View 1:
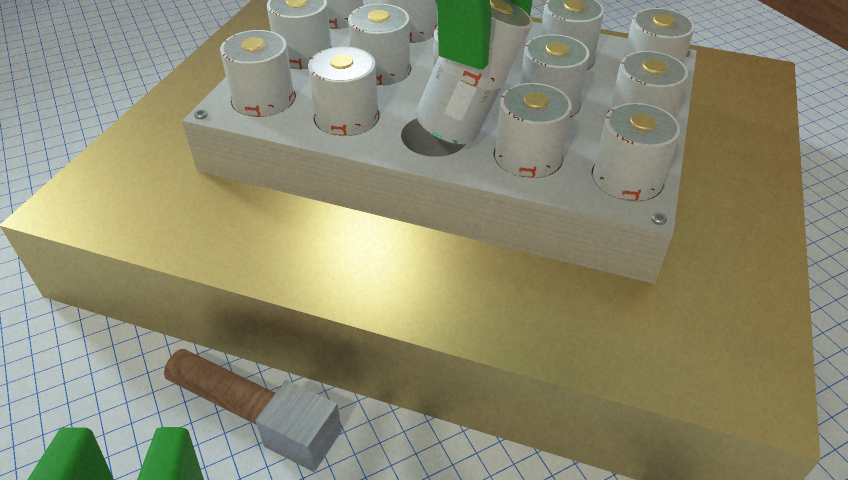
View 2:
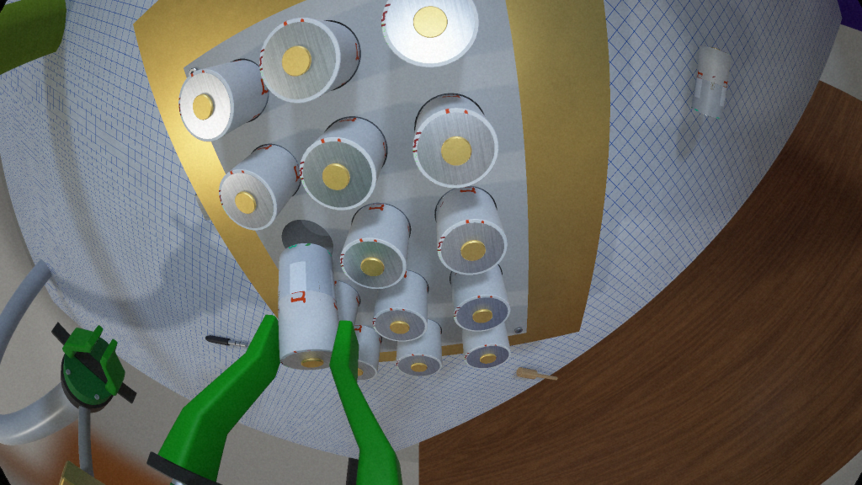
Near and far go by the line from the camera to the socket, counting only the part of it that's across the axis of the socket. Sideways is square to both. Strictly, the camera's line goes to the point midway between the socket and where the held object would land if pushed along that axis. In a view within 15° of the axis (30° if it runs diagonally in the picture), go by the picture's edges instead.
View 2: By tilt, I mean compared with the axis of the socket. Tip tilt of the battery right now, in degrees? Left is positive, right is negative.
+21°
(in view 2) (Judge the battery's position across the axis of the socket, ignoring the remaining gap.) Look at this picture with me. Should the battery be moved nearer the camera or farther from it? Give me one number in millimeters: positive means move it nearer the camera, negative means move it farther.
+3.8 mm
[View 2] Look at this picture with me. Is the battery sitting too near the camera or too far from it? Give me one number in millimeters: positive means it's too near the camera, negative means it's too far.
-3.8 mm
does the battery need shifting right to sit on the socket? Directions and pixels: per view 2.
no
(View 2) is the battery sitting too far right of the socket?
yes
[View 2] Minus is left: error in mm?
3.1 mm
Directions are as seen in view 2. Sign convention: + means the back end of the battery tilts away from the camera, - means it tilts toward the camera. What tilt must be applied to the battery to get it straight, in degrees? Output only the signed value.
-4
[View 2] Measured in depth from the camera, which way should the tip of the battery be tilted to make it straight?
Away from the camera
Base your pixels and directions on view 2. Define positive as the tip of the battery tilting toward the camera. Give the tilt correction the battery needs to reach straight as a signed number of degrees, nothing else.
-4
